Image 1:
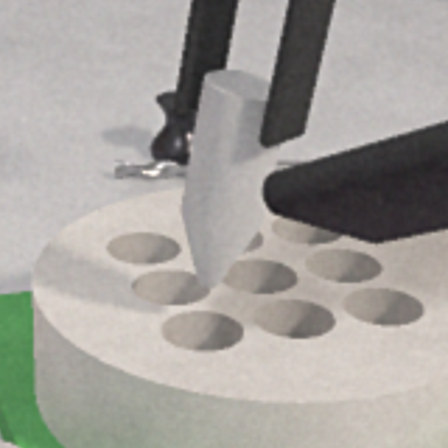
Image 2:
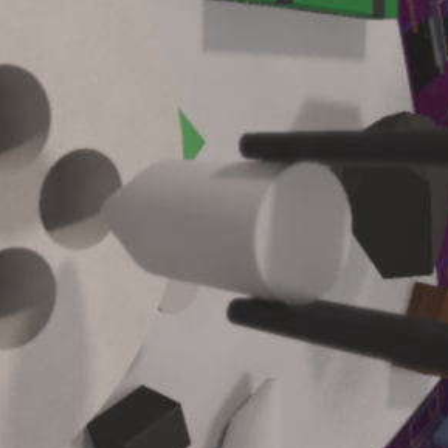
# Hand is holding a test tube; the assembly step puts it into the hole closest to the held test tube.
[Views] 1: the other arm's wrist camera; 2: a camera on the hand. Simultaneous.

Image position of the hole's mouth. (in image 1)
(202, 330)

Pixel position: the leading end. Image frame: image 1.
(207, 283)

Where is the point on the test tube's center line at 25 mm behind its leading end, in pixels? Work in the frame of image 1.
(226, 193)

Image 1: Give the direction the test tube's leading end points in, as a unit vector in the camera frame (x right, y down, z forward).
[-0.13, 0.80, 0.58]

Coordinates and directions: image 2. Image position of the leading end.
(111, 211)

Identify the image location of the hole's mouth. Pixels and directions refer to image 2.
(82, 199)

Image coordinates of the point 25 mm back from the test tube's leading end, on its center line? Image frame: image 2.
(190, 220)

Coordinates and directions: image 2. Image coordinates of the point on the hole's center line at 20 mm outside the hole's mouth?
(142, 215)

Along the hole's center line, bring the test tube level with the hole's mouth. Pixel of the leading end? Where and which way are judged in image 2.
(74, 201)

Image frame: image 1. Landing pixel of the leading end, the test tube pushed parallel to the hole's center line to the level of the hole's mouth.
(205, 327)

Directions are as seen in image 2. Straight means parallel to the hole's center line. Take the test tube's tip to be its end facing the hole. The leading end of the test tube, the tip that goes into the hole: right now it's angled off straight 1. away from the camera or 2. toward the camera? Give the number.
1

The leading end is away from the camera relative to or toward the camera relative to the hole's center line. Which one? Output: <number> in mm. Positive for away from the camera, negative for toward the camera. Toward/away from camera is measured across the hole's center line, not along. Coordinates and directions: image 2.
-1.9

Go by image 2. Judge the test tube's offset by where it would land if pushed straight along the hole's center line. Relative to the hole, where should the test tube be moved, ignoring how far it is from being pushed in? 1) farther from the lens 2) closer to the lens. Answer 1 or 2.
1

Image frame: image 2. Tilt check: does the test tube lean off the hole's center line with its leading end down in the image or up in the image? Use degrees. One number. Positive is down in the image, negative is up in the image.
4.4

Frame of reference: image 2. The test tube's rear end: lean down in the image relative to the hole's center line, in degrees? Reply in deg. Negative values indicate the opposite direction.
-4.4

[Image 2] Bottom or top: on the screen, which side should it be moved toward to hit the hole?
top

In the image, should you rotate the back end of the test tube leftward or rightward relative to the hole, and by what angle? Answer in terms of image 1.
Leftward, 7.3°

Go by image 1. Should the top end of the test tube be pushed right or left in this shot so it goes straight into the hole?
Left.

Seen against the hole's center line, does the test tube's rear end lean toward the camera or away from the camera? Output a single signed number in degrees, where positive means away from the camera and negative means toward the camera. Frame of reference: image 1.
1.3

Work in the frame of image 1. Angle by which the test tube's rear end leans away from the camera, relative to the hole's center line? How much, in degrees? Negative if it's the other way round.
1.3
